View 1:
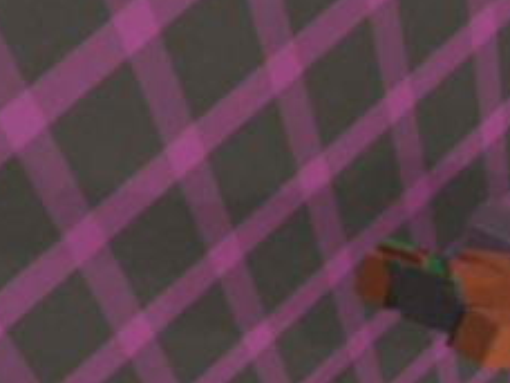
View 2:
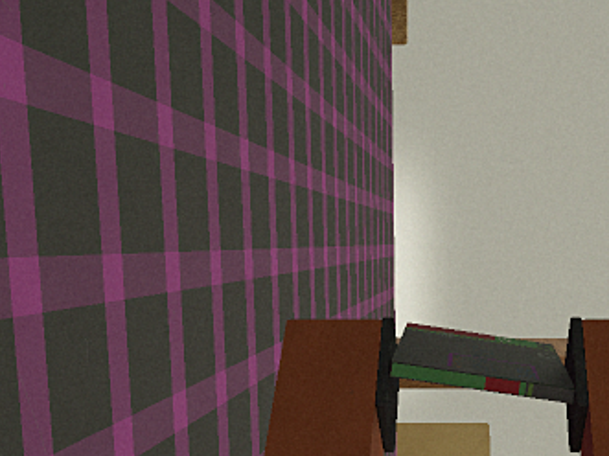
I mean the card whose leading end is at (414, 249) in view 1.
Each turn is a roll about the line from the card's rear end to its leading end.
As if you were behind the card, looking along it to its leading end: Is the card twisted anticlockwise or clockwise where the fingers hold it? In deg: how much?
Clockwise, 9 degrees
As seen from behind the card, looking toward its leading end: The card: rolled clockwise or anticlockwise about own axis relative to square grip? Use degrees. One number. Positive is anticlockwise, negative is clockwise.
-9
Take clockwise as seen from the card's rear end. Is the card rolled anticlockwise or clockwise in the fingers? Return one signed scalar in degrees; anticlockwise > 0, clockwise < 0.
-9
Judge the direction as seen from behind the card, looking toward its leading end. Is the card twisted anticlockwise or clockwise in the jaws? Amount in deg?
Clockwise, 9 degrees
